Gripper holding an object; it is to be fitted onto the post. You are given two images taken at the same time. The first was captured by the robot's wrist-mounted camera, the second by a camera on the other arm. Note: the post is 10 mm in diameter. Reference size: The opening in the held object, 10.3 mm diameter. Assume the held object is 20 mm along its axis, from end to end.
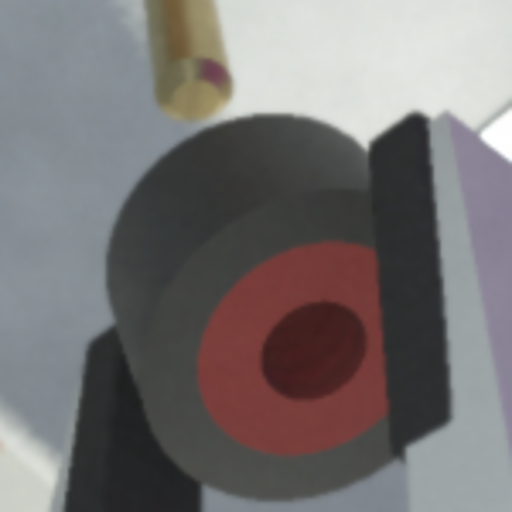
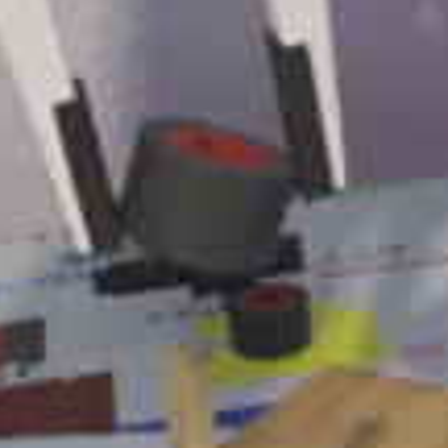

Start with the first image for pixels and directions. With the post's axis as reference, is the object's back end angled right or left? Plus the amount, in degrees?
10° right
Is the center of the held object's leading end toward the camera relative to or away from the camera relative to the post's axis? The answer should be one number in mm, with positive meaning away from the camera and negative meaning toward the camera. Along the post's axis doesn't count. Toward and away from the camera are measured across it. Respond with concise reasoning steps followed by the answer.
The first image: leading end at (255, 253), post at (195, 99)
The second image: leading end at (193, 239), post at (186, 347)
Let g be the gap along the axis, d the offset away from the first image's camera, and s the offset to the right in the first image
s ≈ 3.5 mm
In the first image it looks 17.0 mm out along the axis: 0.6 g + 0.8 d - 0.02 s = 17.0
In the second image it looks 21.3 mm out along the axis: 0.86 g - 0.42 d - 0.3 s = 21.3
Solving: g = 26.6 mm, d = 1.4 mm
Answer: 1.4
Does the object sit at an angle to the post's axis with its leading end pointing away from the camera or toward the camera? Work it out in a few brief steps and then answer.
Leading end at (255, 253)
10 mm back along its center line: (283, 299)
If it were straight, that would be at (269, 323)
The difference has a component of 16.8 px toward the camera
At about 7.06 px/mm, that's 16.8 / 7.06 = 2.4 mm
Its back end leans asin(2.4 / 10) = 14° that way, so its leading end points away from the camera
Answer: Away
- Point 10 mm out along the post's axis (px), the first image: (204, 150)
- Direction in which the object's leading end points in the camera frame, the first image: [-0.30, -0.32, 0.90]
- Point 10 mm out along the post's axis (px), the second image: (185, 306)
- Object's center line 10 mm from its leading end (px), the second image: (206, 192)
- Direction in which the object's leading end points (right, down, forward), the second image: [-0.30, 0.82, 0.49]
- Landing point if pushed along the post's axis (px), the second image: (197, 355)
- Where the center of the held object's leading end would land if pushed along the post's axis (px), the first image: (225, 103)
